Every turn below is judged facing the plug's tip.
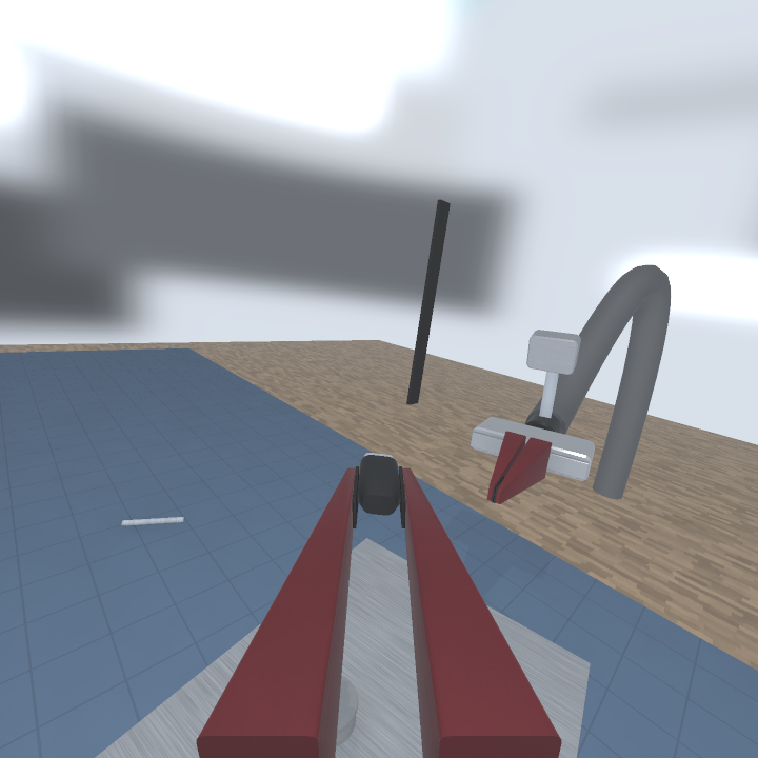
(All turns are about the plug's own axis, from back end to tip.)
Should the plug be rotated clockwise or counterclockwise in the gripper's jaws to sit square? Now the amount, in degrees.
7 degrees clockwise
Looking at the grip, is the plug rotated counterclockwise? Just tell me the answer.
yes
